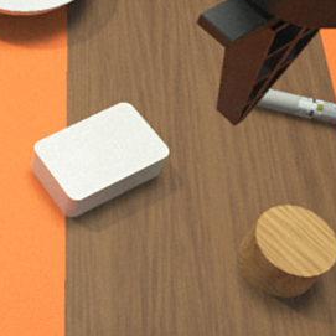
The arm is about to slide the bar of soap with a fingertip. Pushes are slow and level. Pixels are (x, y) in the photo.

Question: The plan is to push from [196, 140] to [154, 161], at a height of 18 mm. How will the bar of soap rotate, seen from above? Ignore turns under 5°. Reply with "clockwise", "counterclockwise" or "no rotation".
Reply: clockwise

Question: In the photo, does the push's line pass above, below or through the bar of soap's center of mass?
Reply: Below it

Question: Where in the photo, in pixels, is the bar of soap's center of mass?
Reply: [98, 158]
